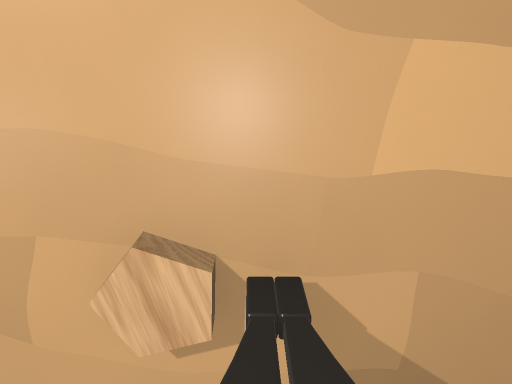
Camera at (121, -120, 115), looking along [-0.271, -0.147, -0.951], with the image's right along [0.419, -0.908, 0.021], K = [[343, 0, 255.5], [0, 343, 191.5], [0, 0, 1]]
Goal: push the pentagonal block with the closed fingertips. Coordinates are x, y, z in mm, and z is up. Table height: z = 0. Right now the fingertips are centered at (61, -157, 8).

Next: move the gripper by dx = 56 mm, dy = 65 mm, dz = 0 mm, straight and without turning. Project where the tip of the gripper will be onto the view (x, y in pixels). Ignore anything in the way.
(153, 52)

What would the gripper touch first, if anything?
Nothing
